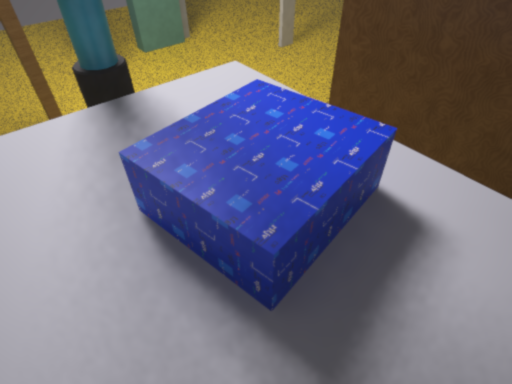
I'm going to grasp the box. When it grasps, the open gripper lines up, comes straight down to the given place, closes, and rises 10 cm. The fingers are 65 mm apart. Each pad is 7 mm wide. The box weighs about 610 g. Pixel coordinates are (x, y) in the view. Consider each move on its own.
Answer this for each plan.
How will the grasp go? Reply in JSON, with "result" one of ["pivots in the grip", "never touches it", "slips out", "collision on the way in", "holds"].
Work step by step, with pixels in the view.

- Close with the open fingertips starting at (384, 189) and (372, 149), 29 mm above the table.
Way in: clear.
The fingers overlap it by 45 mm from their tips.
They meet a corner or a slope.
That's too steep for friction to hold.
Answer: {"result": "slips out"}

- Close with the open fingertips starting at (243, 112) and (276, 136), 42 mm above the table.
Way in: a finger hits the box at (240, 88).
Answer: {"result": "collision on the way in"}
